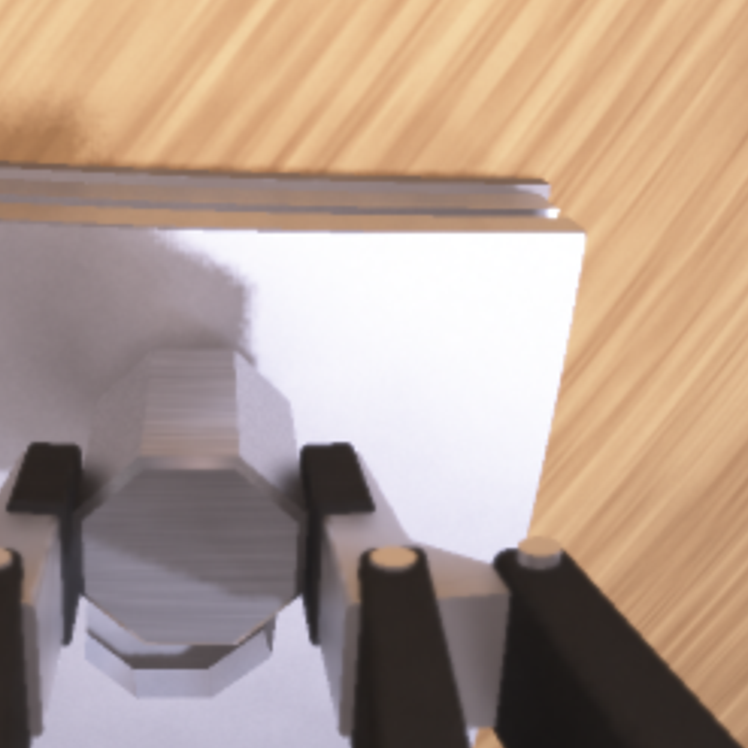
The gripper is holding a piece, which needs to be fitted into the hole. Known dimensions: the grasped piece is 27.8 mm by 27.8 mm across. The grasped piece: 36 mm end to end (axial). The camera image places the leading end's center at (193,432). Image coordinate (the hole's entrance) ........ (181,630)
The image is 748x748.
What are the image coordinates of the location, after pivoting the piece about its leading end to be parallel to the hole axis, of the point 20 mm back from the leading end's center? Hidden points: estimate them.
(210,505)
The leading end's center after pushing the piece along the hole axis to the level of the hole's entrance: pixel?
(192,426)
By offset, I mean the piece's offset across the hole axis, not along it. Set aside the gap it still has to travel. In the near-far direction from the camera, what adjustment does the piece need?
Move it farther from the camera.
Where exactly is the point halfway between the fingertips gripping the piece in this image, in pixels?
(190,512)
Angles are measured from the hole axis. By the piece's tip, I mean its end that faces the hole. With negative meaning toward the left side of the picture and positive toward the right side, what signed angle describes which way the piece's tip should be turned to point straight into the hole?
-6°
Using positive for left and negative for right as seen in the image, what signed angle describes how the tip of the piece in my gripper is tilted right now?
-6°
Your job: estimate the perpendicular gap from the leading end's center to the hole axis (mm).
39.6
